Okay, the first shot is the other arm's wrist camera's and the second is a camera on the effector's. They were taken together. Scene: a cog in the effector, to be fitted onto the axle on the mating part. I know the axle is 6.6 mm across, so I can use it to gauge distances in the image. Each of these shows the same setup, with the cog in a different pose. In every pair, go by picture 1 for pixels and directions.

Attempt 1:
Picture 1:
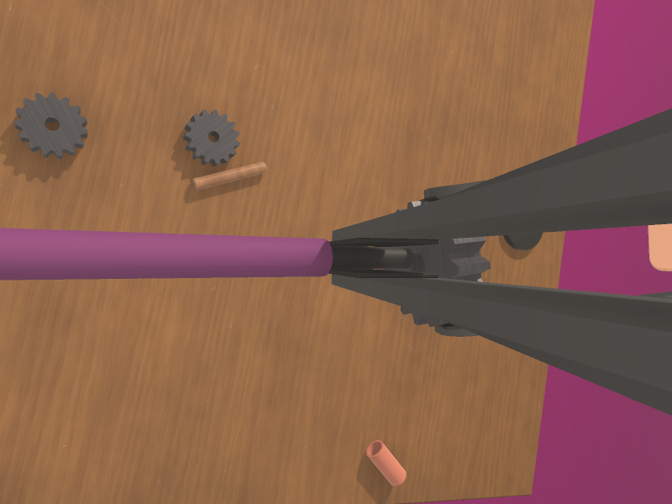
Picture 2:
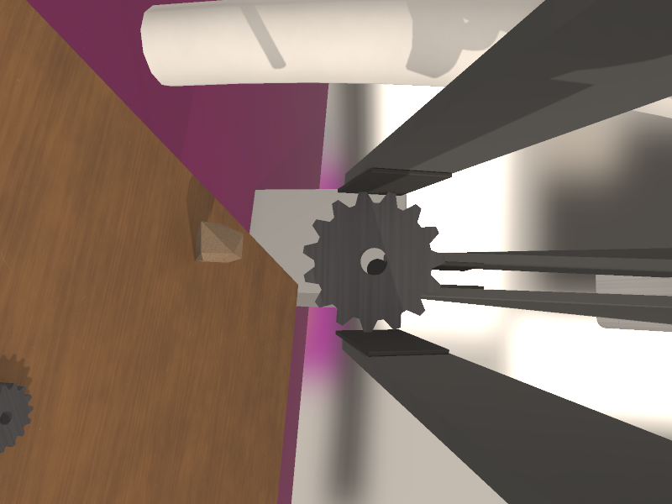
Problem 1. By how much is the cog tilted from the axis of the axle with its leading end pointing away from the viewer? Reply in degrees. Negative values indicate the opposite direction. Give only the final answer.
3

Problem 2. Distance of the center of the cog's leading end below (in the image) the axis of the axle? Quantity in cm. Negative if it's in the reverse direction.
0.19
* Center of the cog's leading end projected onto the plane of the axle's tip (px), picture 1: [405, 264]

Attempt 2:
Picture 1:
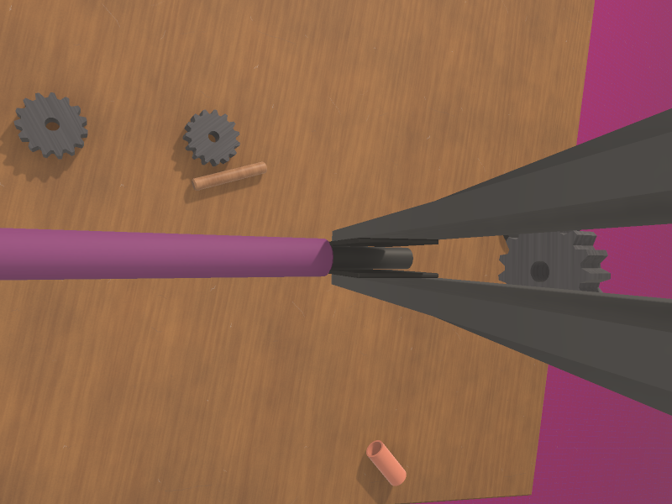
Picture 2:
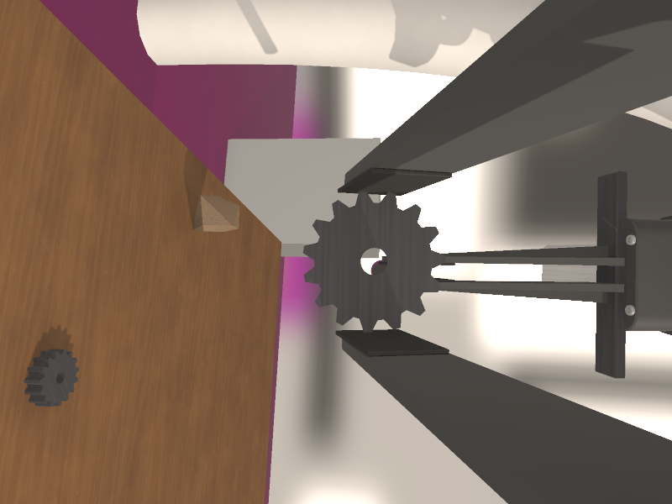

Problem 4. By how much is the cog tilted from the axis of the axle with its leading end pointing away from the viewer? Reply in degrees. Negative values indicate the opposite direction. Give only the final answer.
0

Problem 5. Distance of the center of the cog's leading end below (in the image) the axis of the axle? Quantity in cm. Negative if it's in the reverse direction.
0.44
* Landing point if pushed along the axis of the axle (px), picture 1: [406, 272]

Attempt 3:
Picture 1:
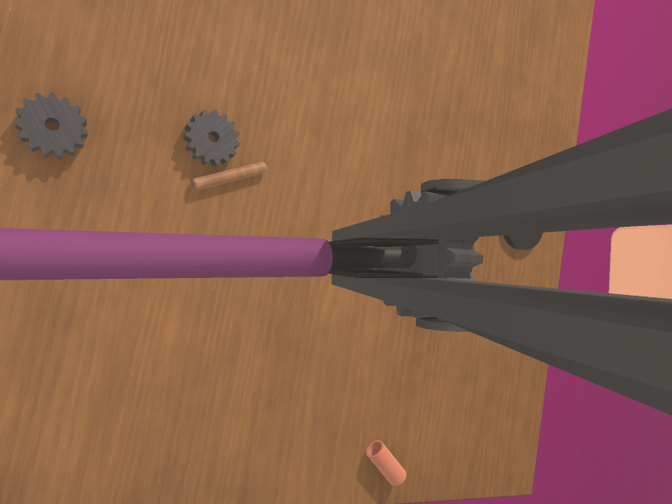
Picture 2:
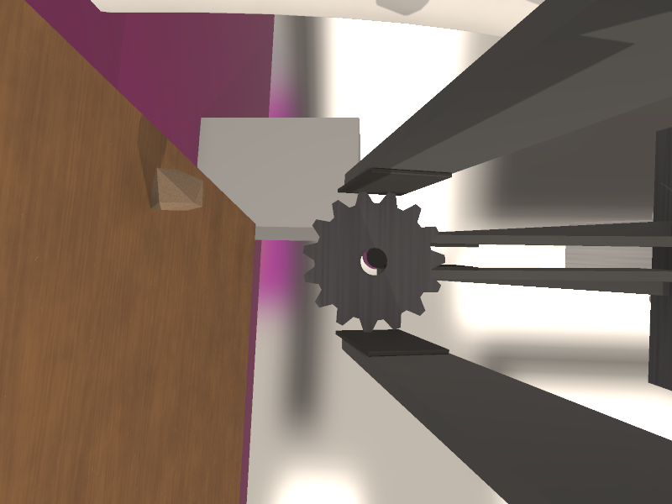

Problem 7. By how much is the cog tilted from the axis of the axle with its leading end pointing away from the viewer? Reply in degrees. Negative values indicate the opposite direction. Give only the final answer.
-3

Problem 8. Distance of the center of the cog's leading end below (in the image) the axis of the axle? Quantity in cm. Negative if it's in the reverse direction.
-0.14
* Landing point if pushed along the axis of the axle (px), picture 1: [404, 253]
